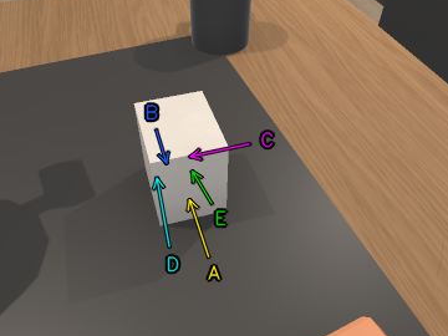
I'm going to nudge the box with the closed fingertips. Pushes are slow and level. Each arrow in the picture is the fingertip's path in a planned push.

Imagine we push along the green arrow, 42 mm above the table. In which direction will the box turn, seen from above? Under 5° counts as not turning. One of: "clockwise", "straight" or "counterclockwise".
straight
